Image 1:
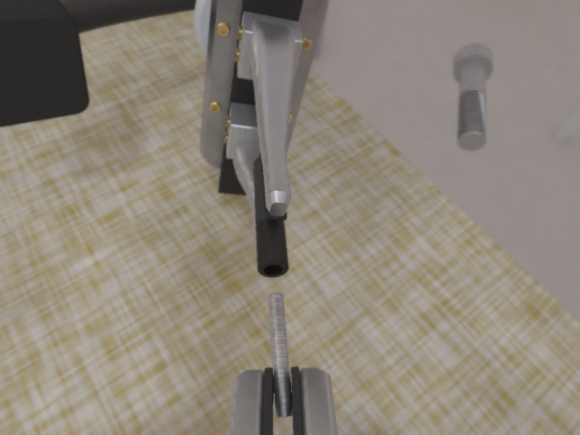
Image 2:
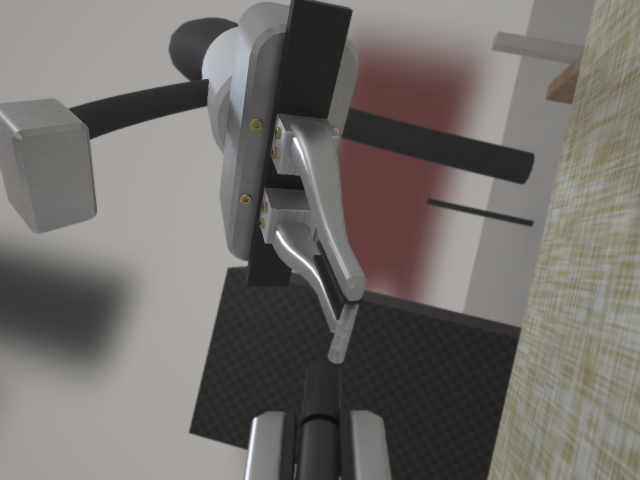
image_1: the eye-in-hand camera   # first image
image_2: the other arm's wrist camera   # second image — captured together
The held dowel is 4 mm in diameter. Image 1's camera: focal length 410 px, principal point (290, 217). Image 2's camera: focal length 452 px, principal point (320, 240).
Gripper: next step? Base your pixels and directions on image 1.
Tilt the held dowel's rear end 11° toward the viewer, pivoting on its tip. Shift the held dowel 2.7 mm toward the viewer. Then guide it straight in.
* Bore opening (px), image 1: (273, 270)
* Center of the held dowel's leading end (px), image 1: (275, 294)
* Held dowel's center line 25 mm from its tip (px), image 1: (283, 402)
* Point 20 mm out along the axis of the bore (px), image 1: (278, 345)
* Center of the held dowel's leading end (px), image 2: (335, 357)
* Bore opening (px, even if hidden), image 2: (323, 372)
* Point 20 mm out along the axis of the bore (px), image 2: (327, 316)
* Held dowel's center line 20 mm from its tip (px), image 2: (350, 308)
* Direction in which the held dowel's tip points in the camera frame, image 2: [-0.23, 0.46, -0.86]
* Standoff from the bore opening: 5.7 mm
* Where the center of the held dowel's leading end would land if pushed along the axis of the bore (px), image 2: (335, 375)
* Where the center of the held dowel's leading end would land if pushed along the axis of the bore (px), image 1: (274, 275)
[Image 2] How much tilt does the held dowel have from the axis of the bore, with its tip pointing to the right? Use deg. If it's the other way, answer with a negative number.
-10
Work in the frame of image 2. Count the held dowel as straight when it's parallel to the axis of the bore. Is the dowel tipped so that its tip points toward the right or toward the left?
Its tip points toward the left.
